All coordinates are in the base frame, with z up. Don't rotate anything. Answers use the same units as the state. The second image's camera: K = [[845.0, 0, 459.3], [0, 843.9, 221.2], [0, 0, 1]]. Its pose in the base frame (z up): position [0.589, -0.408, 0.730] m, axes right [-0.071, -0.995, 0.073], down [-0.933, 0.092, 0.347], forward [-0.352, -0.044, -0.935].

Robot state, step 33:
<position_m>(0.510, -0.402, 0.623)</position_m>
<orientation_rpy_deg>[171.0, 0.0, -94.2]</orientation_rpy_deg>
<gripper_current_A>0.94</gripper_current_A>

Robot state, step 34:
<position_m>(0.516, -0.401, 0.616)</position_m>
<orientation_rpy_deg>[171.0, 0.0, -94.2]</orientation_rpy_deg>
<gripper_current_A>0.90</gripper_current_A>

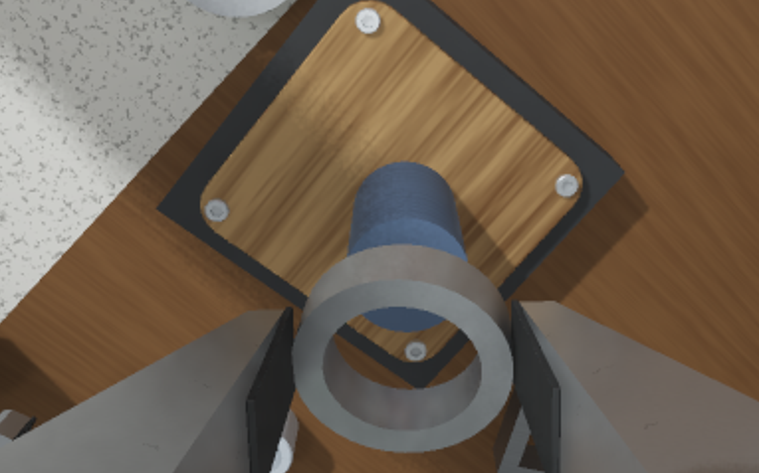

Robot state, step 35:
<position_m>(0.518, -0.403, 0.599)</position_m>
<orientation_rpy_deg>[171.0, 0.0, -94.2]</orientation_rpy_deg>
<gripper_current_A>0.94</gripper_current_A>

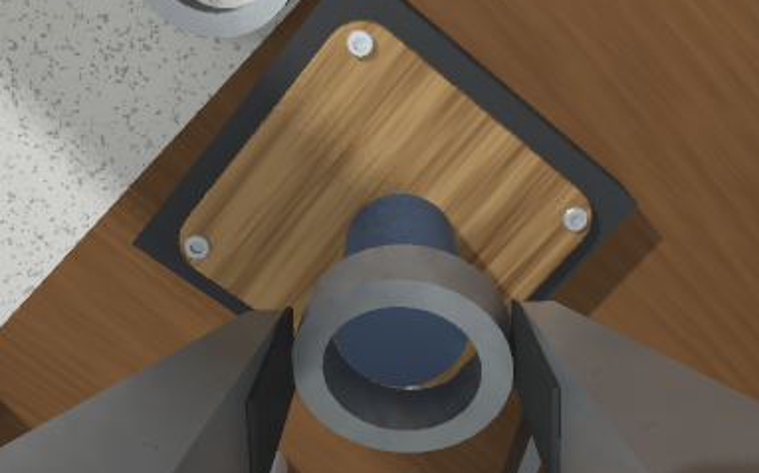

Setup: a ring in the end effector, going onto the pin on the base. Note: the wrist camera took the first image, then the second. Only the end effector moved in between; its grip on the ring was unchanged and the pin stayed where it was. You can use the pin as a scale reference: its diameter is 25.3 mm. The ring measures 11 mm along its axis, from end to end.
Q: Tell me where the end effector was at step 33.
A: (0.510, -0.402, 0.623)
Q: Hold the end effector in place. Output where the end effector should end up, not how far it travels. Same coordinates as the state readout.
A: (0.518, -0.403, 0.599)
